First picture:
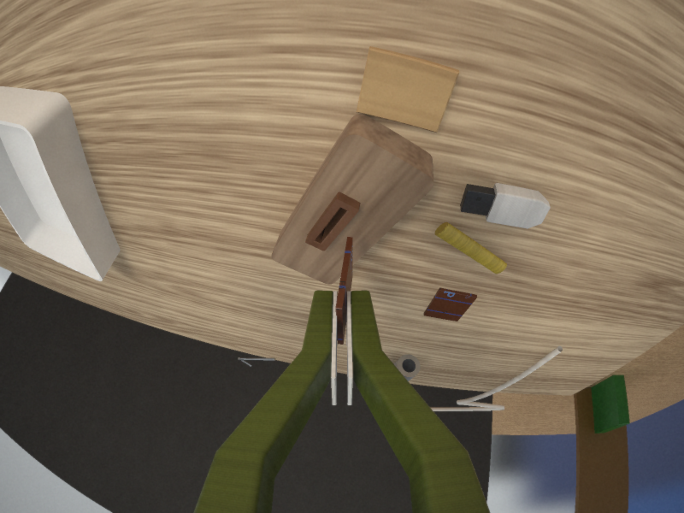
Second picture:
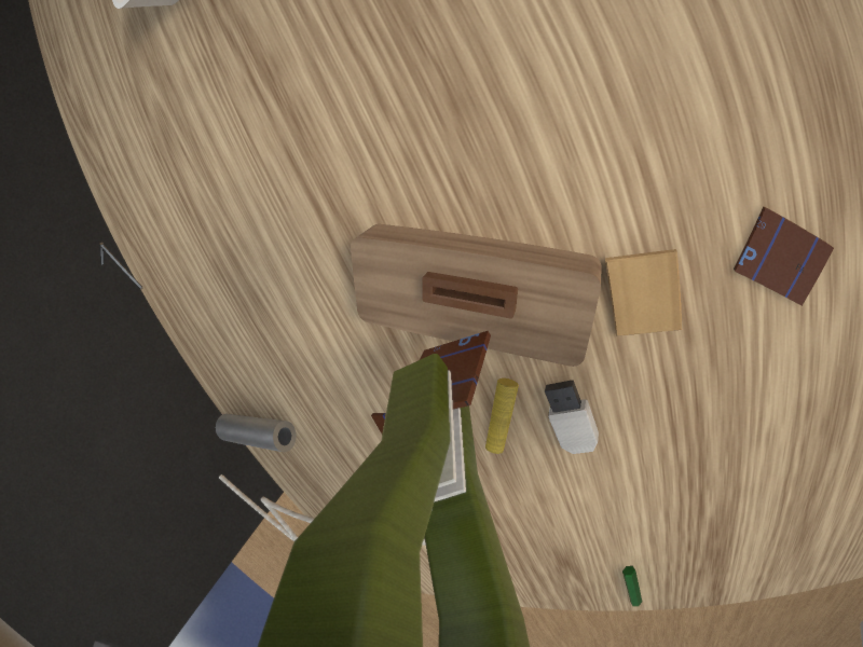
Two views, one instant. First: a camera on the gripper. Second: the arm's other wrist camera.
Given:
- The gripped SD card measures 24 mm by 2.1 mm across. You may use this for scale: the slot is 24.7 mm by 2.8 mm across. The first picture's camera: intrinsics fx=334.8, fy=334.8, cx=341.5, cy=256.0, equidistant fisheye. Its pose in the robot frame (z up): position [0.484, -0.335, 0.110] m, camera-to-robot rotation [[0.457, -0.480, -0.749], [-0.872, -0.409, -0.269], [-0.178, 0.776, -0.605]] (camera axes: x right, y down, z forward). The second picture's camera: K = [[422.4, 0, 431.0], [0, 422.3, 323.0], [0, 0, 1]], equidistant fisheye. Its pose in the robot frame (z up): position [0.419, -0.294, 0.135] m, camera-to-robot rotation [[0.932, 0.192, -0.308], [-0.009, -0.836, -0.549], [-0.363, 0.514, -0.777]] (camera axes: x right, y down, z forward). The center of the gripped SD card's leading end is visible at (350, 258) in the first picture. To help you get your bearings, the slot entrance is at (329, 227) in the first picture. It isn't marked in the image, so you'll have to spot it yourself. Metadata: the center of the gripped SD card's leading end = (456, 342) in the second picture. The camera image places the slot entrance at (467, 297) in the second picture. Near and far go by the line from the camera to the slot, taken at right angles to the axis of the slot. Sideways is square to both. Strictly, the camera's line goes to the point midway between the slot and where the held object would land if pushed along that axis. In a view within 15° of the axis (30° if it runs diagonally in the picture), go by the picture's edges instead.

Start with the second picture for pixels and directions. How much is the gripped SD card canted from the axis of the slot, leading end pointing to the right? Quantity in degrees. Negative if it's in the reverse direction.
-5
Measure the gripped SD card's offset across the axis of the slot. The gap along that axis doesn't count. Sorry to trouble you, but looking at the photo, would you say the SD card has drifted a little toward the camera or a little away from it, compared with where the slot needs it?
away
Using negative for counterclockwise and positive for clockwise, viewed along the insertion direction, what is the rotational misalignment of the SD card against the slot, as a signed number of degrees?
-29°
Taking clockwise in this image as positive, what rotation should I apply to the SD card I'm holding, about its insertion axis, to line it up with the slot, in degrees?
+29°
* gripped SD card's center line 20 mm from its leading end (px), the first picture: (344, 299)
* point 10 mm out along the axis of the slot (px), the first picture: (324, 246)
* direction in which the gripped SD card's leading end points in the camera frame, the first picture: [0.12, -0.73, 0.67]
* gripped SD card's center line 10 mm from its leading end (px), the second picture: (449, 361)
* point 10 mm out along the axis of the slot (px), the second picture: (457, 312)
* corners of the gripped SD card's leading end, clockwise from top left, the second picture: (424, 349), (488, 330), (491, 335), (427, 354)
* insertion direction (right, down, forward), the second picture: [0.36, -0.51, 0.78]
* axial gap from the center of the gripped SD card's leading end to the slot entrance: 10.3 mm
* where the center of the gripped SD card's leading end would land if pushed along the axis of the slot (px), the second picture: (465, 326)
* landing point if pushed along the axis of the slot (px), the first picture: (354, 239)
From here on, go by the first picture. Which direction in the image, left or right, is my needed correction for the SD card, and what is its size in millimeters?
Left, 10.8 mm
